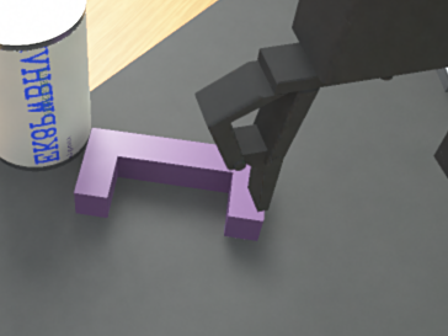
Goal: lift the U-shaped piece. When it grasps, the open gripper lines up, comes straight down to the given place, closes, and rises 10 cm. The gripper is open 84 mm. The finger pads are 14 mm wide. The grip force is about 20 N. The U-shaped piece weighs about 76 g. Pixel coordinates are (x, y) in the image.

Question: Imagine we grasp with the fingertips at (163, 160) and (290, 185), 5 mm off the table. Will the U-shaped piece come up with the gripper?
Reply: No.
